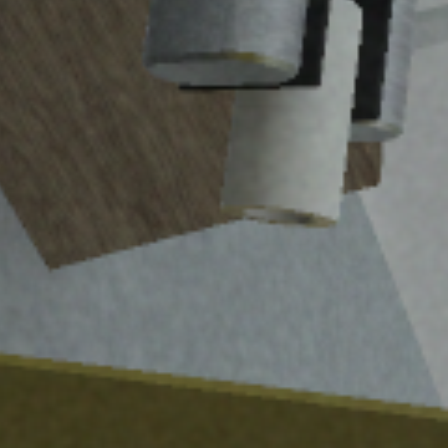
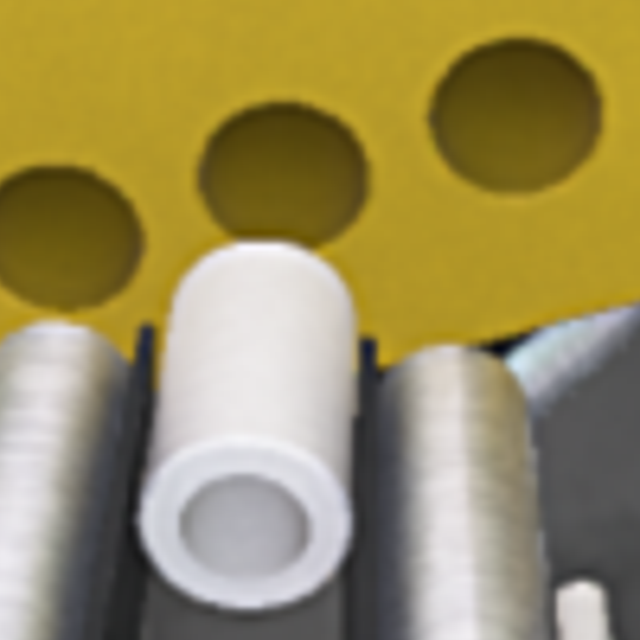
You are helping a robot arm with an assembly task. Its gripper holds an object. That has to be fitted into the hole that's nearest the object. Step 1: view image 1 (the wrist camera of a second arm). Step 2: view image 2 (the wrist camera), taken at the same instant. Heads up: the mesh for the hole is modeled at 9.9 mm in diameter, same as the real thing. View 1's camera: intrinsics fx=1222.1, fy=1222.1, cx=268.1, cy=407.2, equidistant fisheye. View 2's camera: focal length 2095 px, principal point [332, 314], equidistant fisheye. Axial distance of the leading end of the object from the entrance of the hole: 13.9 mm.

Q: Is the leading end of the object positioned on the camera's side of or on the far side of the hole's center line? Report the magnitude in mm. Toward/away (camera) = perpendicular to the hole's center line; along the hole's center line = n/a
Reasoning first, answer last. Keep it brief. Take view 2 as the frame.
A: View 2: tip at [262, 322], hole at [283, 182]
View 1: tip at [278, 216], hole at [267, 387]
Let g be the gap along the axis, d the offset away from view 2's camera, and s the offset to the right in view 2
s ≈ -0.5 mm
In view 2 it looks 7.4 mm out along the axis: 0.45 g + 0.89 d = 7.4
In view 1 it looks 13.9 mm out along the axis: 1.0 g = 13.9
Solving: g = 13.9 mm, d = 1.3 mm
Answer: far side, 1.3 mm
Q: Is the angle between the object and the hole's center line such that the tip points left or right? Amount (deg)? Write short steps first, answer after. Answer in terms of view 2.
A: Tip at [262, 322]
10 mm back along its center line: [253, 428]
If it were straight, that would be at [253, 428]
The difference has a component of 0.0 px right
At about 20.73 px/mm, that's 0.0 / 20.73 = 0.0 mm
Its tail end leans asin(0.0 / 10) = 0° that way
Answer: 0°
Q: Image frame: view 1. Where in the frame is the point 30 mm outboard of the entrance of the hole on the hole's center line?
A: [313, 25]
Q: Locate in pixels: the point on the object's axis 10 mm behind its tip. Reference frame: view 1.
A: [293, 98]
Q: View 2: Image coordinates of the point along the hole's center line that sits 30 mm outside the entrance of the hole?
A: [259, 479]
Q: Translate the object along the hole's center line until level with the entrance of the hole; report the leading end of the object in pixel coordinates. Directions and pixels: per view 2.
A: [273, 201]
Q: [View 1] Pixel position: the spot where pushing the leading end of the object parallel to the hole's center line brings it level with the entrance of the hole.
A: [257, 385]
